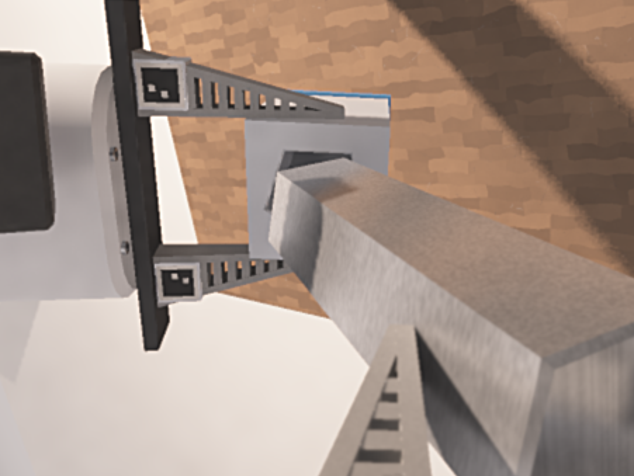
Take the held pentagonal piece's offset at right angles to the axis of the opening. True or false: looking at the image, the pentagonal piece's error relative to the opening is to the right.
True
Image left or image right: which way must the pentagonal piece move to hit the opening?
Image left
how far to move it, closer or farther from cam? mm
farther, 1.7 mm
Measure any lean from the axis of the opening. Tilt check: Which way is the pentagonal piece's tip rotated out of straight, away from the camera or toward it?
The tip is rotated 13° away from the camera.
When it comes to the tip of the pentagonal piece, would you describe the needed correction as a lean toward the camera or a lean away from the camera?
Toward
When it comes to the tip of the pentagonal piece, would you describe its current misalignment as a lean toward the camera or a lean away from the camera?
Away
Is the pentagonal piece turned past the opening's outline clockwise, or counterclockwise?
counterclockwise
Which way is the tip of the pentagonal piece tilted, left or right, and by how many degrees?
Left, 19 degrees
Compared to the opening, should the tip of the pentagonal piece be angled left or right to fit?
Right.
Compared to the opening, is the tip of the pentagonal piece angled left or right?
Left.
